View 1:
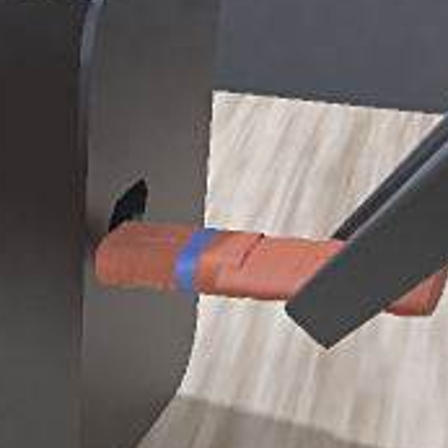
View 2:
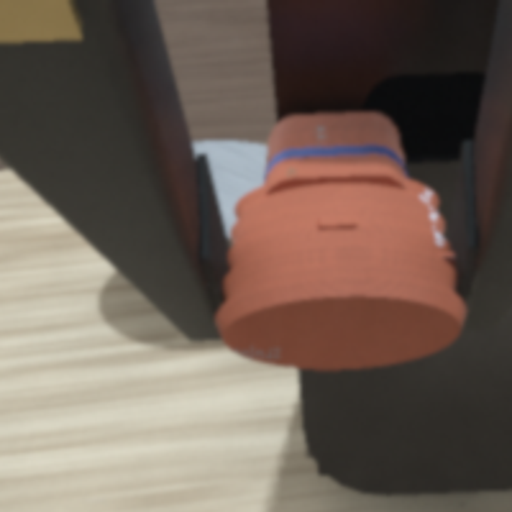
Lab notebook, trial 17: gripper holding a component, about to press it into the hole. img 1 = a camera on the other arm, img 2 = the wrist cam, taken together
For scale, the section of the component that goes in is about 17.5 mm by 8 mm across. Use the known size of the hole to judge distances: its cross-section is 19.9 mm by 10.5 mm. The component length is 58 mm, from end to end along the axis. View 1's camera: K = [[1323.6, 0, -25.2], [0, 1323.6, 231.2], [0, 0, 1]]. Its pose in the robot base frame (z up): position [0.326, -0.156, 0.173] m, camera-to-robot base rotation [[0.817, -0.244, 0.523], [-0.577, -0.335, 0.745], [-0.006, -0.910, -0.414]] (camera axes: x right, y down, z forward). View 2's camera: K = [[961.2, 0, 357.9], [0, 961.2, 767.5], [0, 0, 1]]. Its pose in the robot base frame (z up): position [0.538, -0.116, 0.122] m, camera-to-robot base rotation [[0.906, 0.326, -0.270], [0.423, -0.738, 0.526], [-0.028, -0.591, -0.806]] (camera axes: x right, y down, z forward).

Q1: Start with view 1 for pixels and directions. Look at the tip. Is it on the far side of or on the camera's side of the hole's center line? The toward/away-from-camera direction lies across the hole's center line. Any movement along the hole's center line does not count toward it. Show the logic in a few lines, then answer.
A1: View 1: tip at [113, 251], hole at [128, 213]
View 2: tip at [334, 147], hole at [434, 119]
Let g be the gap along the axis, d the offset away from view 1's camera, and s the offset downward in view 1
s ≈ 7.6 mm
In view 1 it looks -1.4 mm out along the axis: 0.95 g + 0.33 d - 0.01 s = -1.4
In view 2 it looks -13.6 mm across the axis (right is positive): 0.76 d - 0.65 s = -13.6
Solving: g = 2.6 mm, d = -11.4 mm
Final answer: camera's side

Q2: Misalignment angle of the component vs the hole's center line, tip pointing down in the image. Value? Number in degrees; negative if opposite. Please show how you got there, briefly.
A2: Tip at [113, 251]
50 mm back along its center line: [389, 278]
If it were straight, that would be at [387, 309]
The difference has a component of 30.4 px up in the image
At about 5.94 px/mm, that's 30.4 / 5.94 = 5.1 mm
Its rear end leans asin(5.1 / 50) = 6° that way, so its tip points down in the image
Final answer: 6

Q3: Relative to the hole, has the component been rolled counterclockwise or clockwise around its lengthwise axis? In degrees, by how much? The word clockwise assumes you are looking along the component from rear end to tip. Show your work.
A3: Across its tip, its midline runs from [111, 232] to [114, 270]
Matched to the hole, that would run from [111, 232] to [114, 270]
So it's rolled about 0°
Final answer: 0 deg

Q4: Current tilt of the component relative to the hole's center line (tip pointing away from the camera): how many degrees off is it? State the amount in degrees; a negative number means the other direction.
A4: 3
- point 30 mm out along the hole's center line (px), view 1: [280, 243]
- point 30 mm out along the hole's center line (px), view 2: [455, 226]
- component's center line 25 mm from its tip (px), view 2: [336, 211]
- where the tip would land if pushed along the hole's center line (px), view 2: [333, 139]
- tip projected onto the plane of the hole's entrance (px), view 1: [100, 249]

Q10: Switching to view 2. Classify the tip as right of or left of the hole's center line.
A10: left

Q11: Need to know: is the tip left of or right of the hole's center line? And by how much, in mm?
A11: 13.6 mm left
